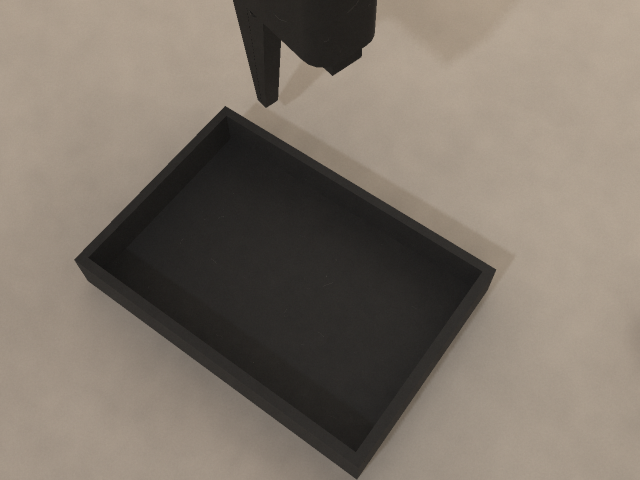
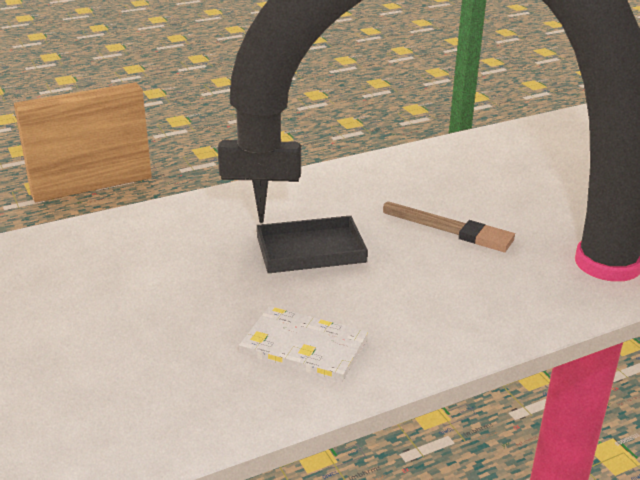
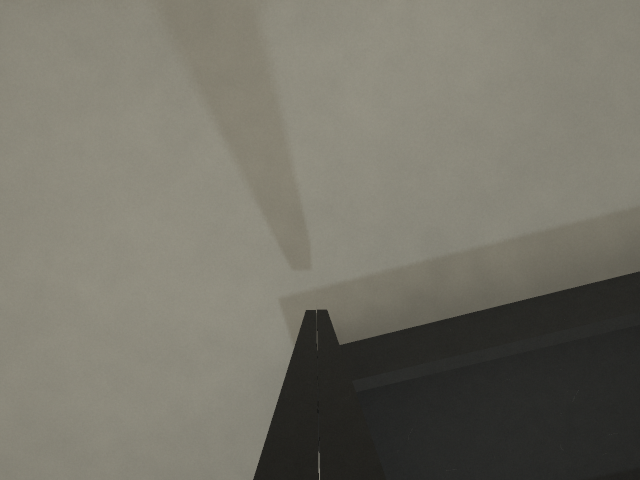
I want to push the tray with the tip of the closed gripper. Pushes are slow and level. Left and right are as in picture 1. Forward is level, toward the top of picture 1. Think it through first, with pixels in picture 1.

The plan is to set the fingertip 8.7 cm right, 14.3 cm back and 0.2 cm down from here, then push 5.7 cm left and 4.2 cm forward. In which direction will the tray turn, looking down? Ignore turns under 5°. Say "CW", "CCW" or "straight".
Center of mass: [285, 279]
Path: [488, 404] to [335, 302]
Looking along the push, its line passes 0.2 cm right of the center of mass.
That leaves almost no lever to turn it.
Answer: straight
